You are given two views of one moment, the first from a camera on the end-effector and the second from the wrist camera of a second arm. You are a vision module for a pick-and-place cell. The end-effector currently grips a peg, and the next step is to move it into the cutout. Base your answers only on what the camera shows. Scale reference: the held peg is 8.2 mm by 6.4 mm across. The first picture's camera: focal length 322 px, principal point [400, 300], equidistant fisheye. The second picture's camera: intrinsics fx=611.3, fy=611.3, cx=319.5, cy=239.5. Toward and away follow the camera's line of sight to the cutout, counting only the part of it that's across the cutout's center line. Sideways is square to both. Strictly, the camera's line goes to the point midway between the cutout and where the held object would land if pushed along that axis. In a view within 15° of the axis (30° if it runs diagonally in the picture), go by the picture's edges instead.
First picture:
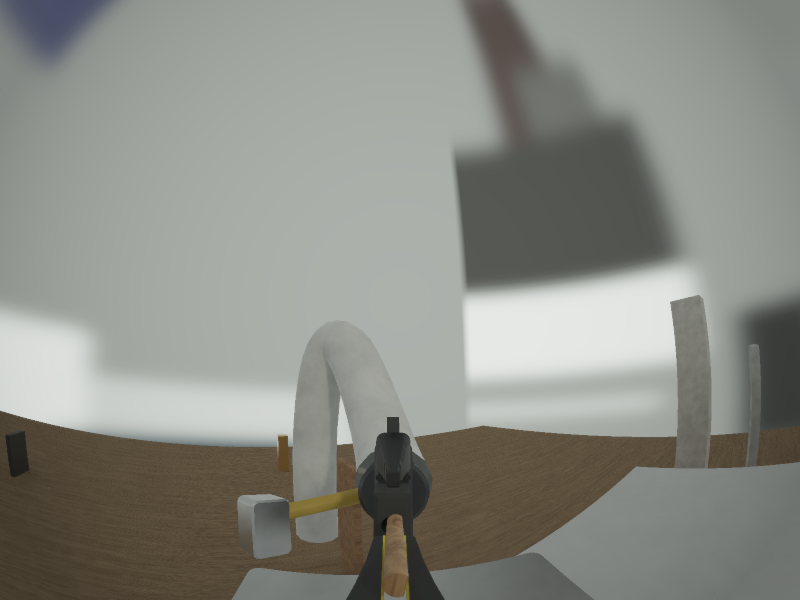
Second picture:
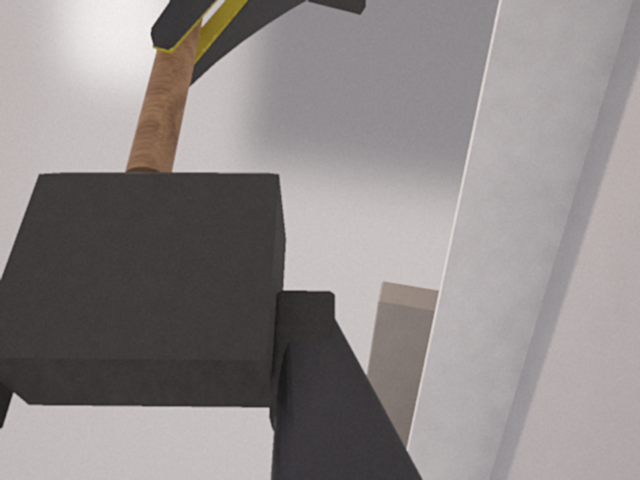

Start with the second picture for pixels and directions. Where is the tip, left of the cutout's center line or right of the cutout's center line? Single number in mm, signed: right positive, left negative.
-2.4

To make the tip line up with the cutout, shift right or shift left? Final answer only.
Right

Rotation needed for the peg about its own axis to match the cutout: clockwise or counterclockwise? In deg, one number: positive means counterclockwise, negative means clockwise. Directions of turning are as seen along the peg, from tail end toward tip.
11

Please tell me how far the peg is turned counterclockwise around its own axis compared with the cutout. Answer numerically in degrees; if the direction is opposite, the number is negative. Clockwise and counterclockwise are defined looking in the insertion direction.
-11

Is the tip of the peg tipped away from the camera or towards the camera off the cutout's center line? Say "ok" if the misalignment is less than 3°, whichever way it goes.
ok

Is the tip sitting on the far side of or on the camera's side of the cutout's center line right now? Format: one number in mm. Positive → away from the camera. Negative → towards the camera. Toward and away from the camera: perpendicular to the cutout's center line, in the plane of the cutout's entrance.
3.4

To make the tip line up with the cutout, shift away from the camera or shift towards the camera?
Towards
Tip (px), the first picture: [395, 522]
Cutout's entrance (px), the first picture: [391, 525]
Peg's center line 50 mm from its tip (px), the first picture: [396, 560]
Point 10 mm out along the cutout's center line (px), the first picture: [390, 531]
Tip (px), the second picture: [146, 181]
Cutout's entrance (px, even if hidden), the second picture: [158, 195]
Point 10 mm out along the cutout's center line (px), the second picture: [167, 152]
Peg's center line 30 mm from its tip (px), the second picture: [171, 71]
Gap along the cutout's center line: 5.0 mm
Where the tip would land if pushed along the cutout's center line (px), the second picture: [141, 203]
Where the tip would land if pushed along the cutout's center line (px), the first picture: [395, 519]
